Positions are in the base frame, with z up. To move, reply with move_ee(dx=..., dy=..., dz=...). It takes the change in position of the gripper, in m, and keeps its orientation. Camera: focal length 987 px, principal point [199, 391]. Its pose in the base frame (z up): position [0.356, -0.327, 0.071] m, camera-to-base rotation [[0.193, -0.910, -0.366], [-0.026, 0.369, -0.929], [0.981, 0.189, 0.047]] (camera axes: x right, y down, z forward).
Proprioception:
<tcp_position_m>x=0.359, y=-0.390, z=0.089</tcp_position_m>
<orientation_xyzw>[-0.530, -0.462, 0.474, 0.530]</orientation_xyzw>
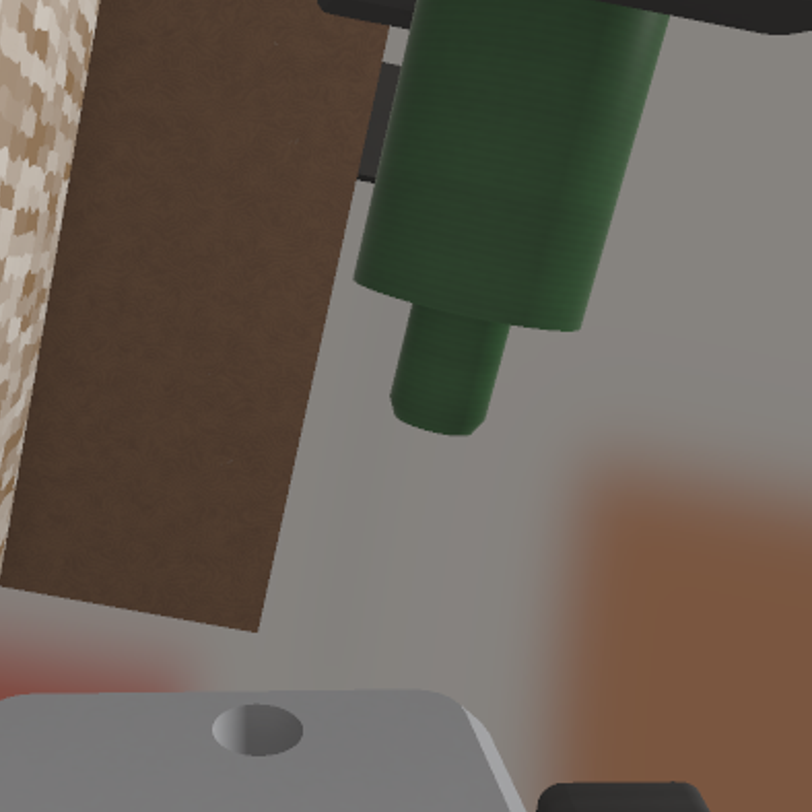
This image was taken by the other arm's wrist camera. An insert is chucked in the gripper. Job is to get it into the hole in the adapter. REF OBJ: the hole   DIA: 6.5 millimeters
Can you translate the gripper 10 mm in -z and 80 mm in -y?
move_ee(dx=0.000, dy=-0.080, dz=-0.010)
